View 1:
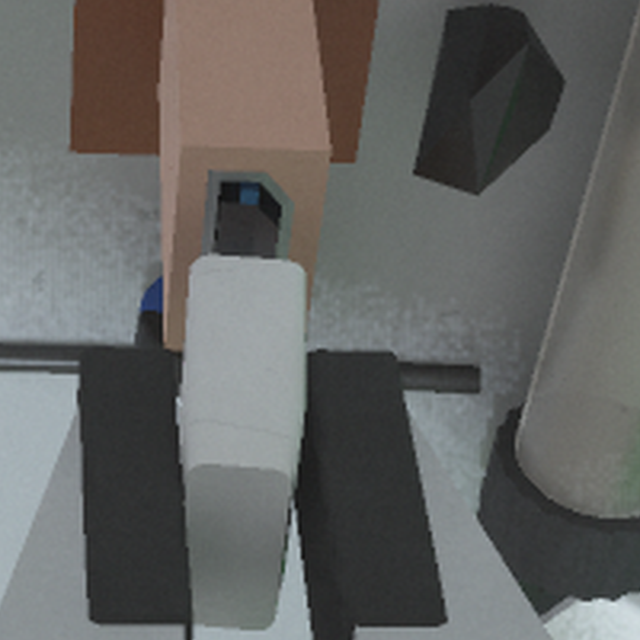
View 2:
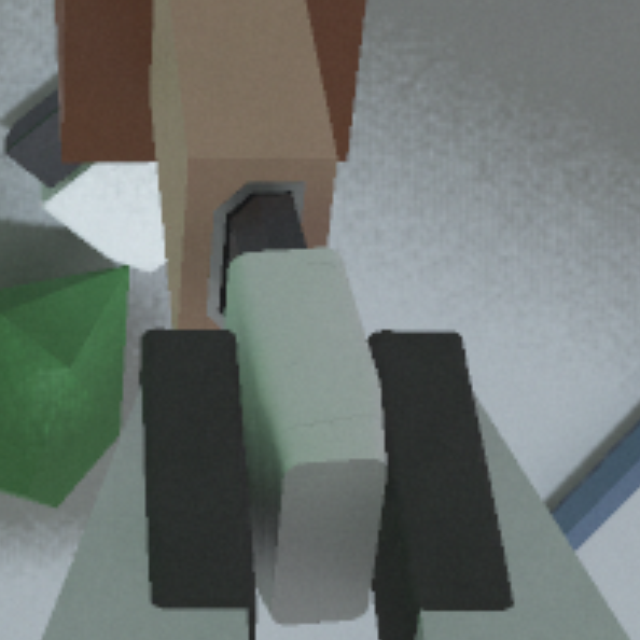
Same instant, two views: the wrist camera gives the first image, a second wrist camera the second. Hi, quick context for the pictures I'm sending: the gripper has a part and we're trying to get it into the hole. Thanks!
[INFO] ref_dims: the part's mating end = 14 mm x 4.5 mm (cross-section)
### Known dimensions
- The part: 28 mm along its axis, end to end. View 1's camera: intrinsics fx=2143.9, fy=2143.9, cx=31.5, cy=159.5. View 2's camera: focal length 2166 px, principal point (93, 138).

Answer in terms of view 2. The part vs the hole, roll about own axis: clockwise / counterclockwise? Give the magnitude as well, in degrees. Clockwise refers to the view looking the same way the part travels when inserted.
Counterclockwise, 1°

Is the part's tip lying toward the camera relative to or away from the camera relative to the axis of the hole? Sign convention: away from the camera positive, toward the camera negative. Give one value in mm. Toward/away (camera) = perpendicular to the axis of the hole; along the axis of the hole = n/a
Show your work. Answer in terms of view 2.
View 2: tip at (256, 264), hole at (253, 263)
View 1: tip at (243, 272), hole at (244, 254)
Let g be the gap along the axis, d the offset away from view 2's camera, and s the offset to the right in view 2
s ≈ 0.2 mm
In view 2 it looks 0.1 mm out along the axis: 0.66 g + 0.75 d = 0.1
In view 1 it looks 1.4 mm out along the axis: 0.65 g - 0.76 d + 0.03 s = 1.4
Solving: g = 1.1 mm, d = -0.9 mm
Answer: -0.9

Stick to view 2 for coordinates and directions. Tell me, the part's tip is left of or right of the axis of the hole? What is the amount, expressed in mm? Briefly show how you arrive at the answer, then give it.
Tip at (256, 264), hole at (253, 263)
Gap along the axis ≈ 1.2 mm
Pushed straight in, it lands at (255, 254)
Its miss has a component of 2.6 px right
Scale that way ≈ 12.99 px/mm
Offset = 2.6 / 12.99 = 0.2 mm
Answer: Right, 0.2 mm

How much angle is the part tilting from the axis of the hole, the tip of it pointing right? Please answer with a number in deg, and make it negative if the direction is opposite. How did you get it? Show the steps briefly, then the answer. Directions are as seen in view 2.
Tip at (256, 264)
20 mm back along its center line: (304, 453)
If it were straight, that would be at (284, 454)
The difference has a component of 19.9 px right
At about 14.46 px/mm, that's 19.9 / 14.46 = 1.4 mm
Its tail end leans asin(1.4 / 20) = 4° that way, so its tip points left
Answer: -4
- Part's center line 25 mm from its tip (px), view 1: (233, 513)
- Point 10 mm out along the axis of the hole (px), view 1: (250, 342)
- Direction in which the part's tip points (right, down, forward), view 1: [0.10, -0.61, 0.78]
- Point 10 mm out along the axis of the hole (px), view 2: (266, 352)
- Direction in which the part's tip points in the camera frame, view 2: [-0.11, -0.61, 0.78]
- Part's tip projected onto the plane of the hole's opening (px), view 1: (242, 262)
